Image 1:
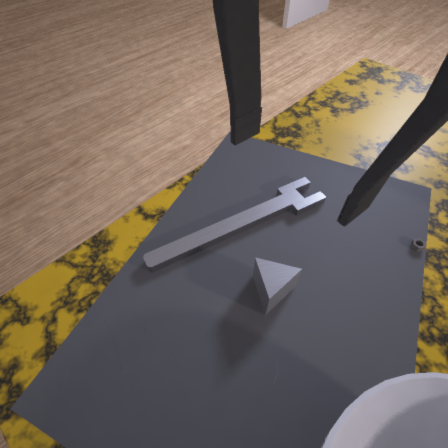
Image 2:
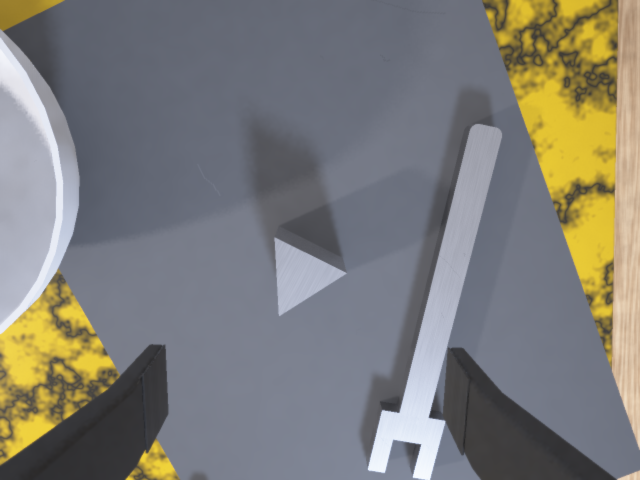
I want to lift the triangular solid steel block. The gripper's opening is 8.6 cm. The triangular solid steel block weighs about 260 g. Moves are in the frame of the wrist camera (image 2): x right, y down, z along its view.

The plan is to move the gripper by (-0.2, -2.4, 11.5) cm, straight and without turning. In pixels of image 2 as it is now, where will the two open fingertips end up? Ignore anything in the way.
(228, 275) and (387, 277)

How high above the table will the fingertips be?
4.5 cm

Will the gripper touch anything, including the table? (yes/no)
no
